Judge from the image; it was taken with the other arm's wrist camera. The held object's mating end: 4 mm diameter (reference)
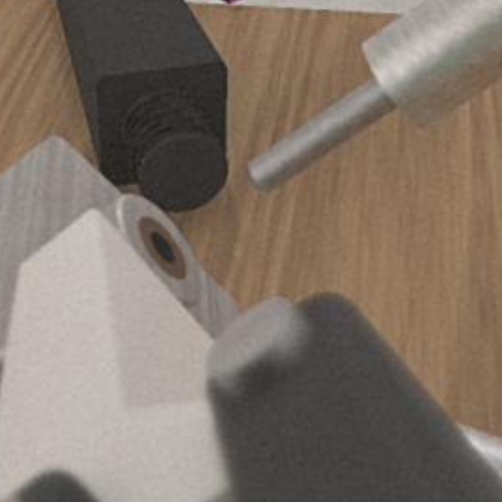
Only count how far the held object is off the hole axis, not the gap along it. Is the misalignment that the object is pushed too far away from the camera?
Yes
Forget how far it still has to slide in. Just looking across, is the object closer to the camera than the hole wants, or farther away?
farther away
